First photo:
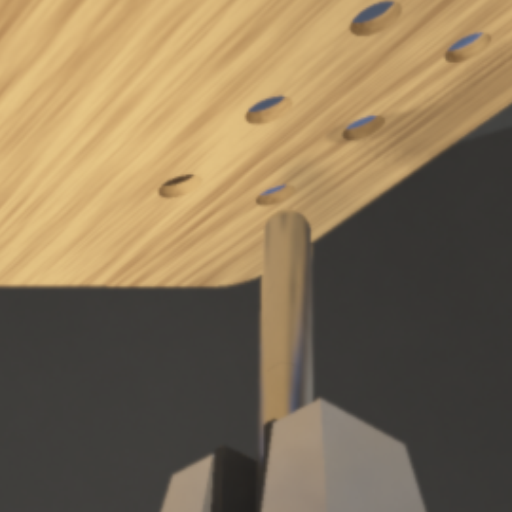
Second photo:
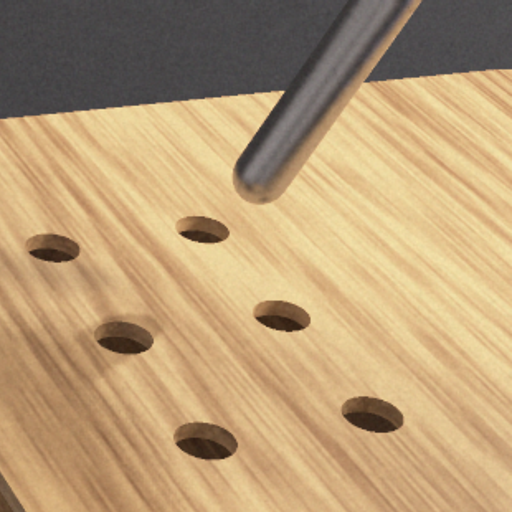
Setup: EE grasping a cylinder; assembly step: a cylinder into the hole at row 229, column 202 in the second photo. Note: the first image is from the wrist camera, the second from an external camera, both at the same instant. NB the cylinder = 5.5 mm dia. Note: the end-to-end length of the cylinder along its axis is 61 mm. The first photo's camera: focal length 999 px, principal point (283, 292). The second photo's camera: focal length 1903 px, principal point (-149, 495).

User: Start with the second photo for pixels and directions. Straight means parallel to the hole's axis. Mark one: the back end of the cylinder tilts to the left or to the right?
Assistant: right
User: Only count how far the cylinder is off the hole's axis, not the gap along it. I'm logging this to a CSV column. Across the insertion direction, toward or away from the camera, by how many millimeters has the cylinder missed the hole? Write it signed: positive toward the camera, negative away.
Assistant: 12
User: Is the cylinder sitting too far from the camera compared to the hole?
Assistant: No
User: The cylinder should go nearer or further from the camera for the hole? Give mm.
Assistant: Further, 12 mm.
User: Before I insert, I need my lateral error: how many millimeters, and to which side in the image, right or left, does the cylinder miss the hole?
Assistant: 4 mm, right
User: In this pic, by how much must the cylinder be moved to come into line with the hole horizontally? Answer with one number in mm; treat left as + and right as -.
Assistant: +4 mm
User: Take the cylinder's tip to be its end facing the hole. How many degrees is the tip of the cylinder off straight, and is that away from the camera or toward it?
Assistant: 14°, toward the camera
